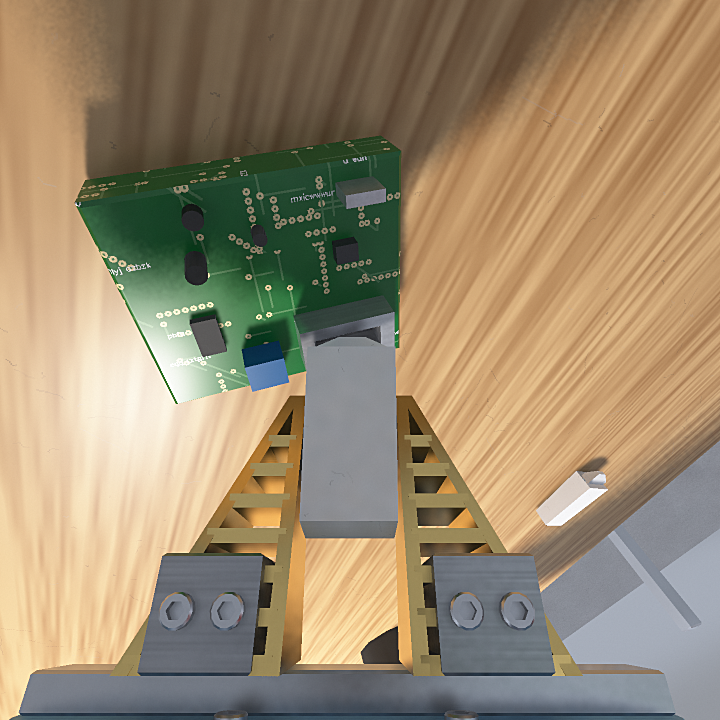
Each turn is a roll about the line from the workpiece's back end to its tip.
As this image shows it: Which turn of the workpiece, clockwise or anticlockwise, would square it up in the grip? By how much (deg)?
0°
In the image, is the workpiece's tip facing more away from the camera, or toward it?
away
